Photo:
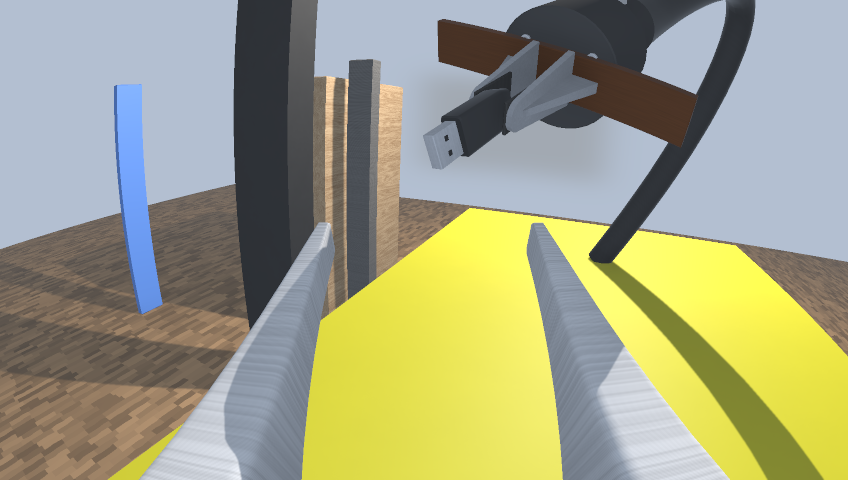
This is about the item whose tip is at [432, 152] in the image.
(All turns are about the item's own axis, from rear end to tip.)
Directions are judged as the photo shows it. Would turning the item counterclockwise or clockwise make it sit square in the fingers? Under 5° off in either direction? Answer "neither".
clockwise
